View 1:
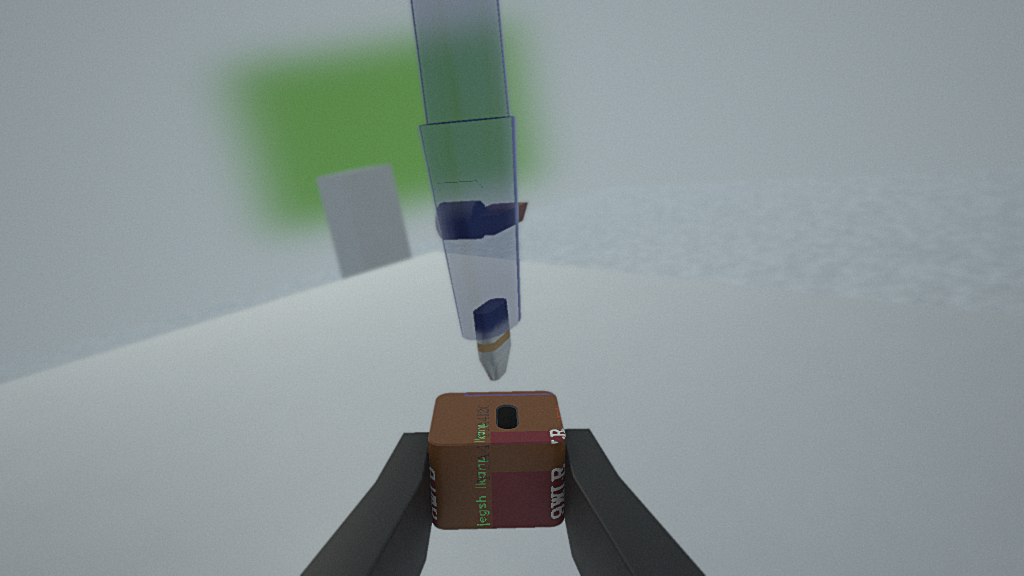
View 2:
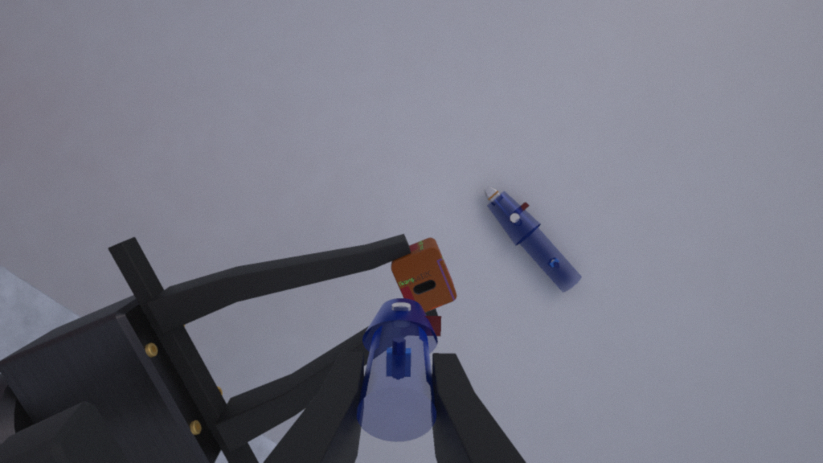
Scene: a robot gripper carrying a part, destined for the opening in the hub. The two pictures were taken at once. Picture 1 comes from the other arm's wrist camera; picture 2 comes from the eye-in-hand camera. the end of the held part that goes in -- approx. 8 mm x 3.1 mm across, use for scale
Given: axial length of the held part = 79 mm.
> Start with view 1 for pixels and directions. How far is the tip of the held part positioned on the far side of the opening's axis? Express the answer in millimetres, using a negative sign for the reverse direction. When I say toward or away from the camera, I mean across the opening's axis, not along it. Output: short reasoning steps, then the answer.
View 1: tip at (498, 375), opening at (507, 416)
View 2: tip at (402, 302), opening at (424, 287)
Let g be the gap along the axis, d the offset away from view 1's camera, and s the offset to the right in view 1
s ≈ -1.4 mm
In view 1 it looks 6.2 mm out along the axis: 0.88 g + 0.47 d = 6.2
In view 2 it looks -8.5 mm across the axis (right is positive): 0.97 d + 0.25 s = -8.5
Solving: g = 11.5 mm, d = -8.4 mm
Final answer: -8.4
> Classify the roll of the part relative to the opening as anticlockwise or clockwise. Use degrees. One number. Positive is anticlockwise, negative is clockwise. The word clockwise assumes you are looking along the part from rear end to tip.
-24
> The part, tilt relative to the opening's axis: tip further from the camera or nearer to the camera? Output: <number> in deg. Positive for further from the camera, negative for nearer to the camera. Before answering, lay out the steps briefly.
If it were straight, the part would be seen about 65° from end-on
It's seen about 67° from end-on
Its rear end leans 67 - 65 = 2° further from the camera, so its tip points nearer to the camera
Final answer: -2
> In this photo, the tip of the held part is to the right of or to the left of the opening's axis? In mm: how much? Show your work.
Tip at (498, 375), opening at (507, 416)
Gap along the axis ≈ 11.5 mm
Pushed straight in, it lands at (499, 441)
Its miss has a component of 8.3 px to the left
Scale that way ≈ 6.0 px/mm
Offset = 8.3 / 6.0 = 1.4 mm
Final answer: left, 1.4 mm
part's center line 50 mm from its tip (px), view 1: (459, 30)
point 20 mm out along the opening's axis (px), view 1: (505, 306)
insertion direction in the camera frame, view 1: [0.01, 0.96, 0.28]
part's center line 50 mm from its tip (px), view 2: (399, 357)
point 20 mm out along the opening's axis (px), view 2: (427, 306)
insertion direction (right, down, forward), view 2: [0.00, -0.21, 0.98]
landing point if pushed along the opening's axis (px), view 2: (402, 291)
